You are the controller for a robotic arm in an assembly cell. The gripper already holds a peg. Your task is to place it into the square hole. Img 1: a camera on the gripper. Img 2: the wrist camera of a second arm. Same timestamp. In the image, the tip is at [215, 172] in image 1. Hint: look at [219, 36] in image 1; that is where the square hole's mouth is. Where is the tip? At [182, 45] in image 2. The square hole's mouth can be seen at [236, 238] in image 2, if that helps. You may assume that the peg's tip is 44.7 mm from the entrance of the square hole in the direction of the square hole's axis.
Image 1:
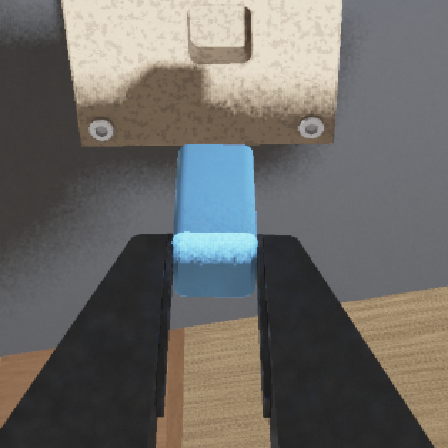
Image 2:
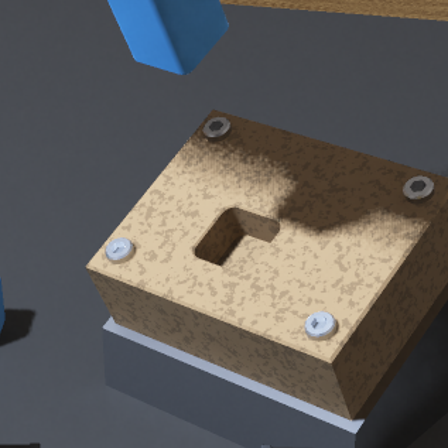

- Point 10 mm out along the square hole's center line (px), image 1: [218, 58]
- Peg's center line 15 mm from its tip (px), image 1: [215, 222]
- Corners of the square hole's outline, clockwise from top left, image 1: [186, 6], [251, 6], [251, 64], [189, 65]
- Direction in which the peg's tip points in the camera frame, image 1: [-0.01, -0.59, 0.81]
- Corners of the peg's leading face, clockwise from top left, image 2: [177, 16], [227, 29], [188, 75], [138, 60]
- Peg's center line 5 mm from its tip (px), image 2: [173, 22]
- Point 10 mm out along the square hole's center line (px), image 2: [222, 203]
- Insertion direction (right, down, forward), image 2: [0.29, 0.55, 0.78]
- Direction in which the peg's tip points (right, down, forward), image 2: [0.31, 0.54, 0.78]
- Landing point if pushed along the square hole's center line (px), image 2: [249, 221]
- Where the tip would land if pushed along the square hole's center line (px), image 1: [219, 55]
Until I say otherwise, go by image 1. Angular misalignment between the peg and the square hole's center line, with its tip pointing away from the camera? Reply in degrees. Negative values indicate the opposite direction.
1
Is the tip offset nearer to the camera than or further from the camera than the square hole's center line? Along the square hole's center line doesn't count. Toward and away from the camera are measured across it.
Further
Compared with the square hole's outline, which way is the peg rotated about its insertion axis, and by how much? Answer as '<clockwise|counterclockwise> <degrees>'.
clockwise 2
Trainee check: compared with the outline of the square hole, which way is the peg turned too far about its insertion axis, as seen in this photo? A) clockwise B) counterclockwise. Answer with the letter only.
A
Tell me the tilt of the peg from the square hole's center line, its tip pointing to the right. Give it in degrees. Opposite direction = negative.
-1
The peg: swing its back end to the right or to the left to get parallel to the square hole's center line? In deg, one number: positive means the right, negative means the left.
-1
